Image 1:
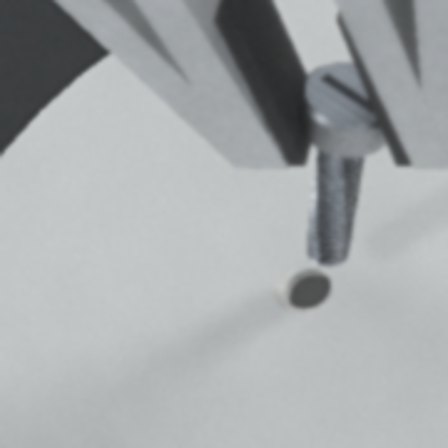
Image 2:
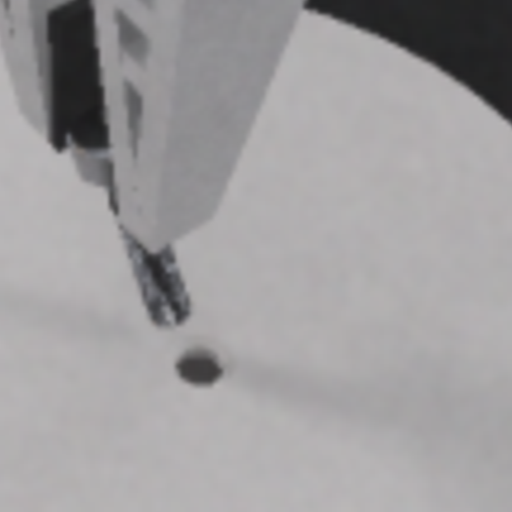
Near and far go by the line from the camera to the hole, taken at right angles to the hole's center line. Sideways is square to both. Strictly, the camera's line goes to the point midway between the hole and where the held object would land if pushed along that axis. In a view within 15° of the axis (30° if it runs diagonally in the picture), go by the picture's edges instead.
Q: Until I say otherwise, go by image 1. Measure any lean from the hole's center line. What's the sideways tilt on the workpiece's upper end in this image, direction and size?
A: Right, 21.3°
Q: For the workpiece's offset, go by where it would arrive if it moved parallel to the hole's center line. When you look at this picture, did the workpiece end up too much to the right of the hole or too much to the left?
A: right
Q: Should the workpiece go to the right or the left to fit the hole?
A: It should go to the left.
